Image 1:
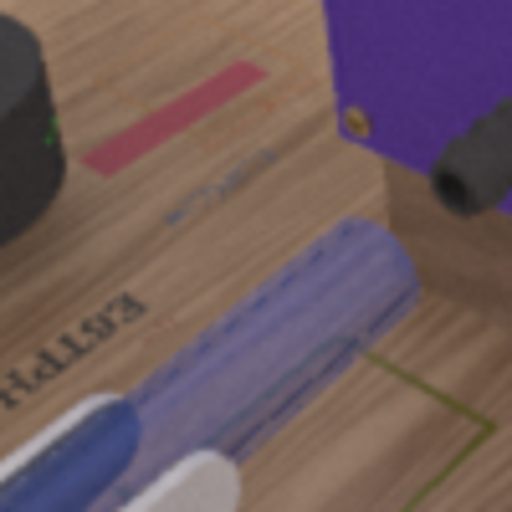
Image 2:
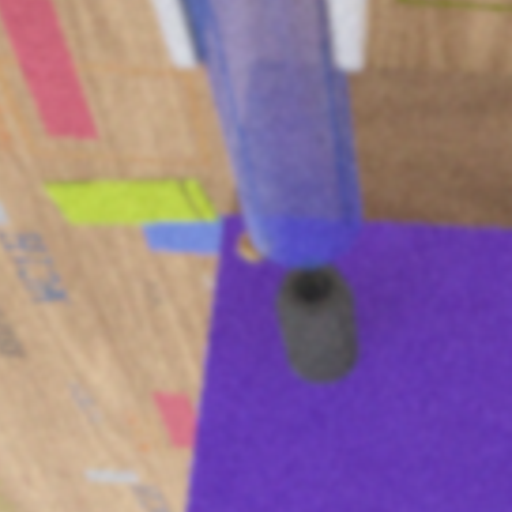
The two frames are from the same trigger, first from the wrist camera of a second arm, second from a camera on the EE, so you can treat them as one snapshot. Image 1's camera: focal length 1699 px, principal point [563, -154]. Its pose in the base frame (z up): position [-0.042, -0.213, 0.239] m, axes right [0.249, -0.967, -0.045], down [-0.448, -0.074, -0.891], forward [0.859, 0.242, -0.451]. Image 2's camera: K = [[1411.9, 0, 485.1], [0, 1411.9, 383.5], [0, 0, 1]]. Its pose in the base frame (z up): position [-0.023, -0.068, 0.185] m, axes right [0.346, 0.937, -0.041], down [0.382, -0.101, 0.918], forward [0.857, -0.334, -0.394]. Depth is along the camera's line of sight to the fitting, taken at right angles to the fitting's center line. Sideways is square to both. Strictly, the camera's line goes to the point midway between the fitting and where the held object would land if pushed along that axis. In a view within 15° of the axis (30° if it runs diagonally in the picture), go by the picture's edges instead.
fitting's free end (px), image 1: [452, 189]
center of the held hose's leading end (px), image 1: [377, 264]
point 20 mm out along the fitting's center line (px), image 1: [345, 277]
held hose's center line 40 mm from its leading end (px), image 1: [127, 477]
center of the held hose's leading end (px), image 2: [304, 218]
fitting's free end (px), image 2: [312, 286]
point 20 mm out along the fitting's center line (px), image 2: [299, 209]
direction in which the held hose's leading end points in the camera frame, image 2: [-0.02, 0.40, 0.92]
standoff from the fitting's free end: 14.7 mm
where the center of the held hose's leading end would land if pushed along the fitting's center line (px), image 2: [313, 274]
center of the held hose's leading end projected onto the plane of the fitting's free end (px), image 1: [454, 200]
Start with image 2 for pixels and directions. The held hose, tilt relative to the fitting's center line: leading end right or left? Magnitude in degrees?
right, 1 degree
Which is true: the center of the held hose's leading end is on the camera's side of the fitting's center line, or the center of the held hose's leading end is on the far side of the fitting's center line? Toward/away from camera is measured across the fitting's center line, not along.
far side
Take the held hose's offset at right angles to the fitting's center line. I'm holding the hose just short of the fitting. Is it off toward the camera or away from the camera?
It's off away from the camera.
